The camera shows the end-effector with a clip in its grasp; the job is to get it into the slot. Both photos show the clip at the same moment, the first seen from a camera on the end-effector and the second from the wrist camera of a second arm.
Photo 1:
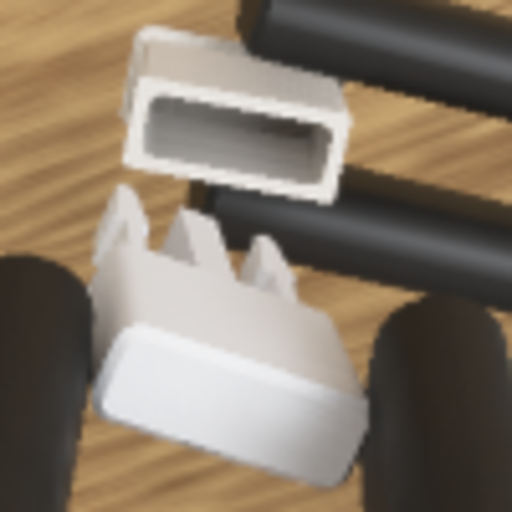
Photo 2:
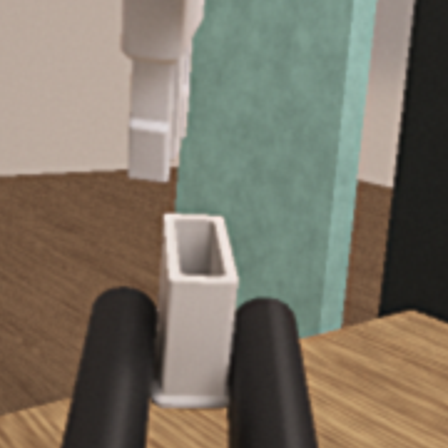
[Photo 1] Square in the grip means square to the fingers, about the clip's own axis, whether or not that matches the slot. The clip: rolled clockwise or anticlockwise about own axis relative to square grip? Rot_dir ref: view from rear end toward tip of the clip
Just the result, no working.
Clockwise

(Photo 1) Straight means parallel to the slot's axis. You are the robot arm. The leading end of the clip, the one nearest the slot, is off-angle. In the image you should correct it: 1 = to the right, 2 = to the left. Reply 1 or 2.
1

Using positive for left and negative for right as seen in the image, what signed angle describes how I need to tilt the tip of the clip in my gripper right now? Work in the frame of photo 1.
-7°

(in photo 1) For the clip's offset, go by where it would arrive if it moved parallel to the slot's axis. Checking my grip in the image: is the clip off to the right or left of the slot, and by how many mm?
Left, 6 mm

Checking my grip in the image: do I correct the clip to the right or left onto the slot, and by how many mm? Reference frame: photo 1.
Right, 6 mm

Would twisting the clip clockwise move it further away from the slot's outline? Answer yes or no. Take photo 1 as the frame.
Yes

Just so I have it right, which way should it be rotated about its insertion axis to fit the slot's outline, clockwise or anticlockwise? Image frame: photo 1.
Anticlockwise

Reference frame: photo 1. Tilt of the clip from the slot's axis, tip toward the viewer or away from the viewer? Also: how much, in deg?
Toward, 3 deg

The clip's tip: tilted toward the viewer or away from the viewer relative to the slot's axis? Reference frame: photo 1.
Toward

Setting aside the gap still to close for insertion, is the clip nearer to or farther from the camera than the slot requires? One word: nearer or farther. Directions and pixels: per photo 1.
farther

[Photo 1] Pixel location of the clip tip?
[185, 237]

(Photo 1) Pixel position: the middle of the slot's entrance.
[237, 140]

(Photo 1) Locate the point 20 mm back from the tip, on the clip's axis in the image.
[205, 307]

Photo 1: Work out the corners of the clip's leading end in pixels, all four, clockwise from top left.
[117, 183], [274, 239], [250, 290], [94, 235]

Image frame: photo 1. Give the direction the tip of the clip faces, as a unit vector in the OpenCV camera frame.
[-0.18, -0.24, 0.95]

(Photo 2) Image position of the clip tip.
[158, 154]

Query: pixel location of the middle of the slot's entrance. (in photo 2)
[198, 245]

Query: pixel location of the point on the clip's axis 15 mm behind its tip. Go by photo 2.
[162, 78]

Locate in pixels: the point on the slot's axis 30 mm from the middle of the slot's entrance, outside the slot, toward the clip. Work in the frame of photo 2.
[213, 90]

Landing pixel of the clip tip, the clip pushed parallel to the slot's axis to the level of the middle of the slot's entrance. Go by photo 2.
[152, 232]

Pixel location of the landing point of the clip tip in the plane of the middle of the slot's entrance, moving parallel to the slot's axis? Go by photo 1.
[186, 196]

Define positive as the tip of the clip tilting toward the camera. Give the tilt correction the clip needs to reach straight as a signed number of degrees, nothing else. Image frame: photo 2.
7

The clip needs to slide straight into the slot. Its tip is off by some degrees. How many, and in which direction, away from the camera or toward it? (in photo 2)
7 degrees, away from the camera.
